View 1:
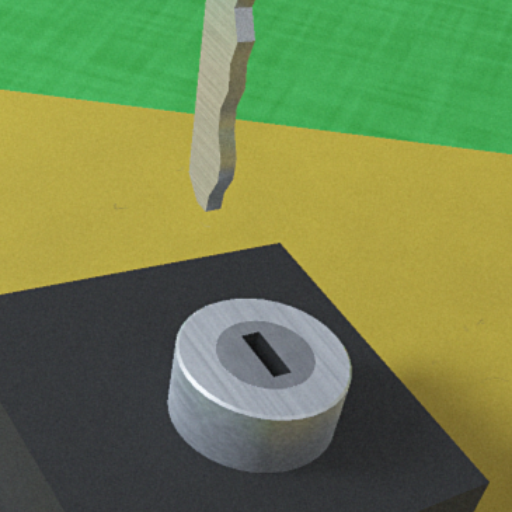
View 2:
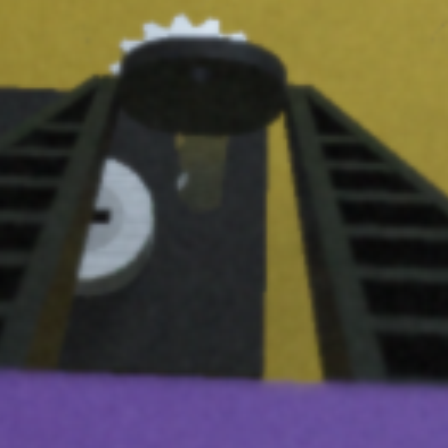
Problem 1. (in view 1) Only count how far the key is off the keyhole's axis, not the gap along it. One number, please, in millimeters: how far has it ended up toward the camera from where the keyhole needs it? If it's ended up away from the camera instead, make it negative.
-18.0 mm
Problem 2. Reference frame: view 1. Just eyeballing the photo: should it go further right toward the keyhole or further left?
It should go further right.
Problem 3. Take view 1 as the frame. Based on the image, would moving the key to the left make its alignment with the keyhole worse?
Yes
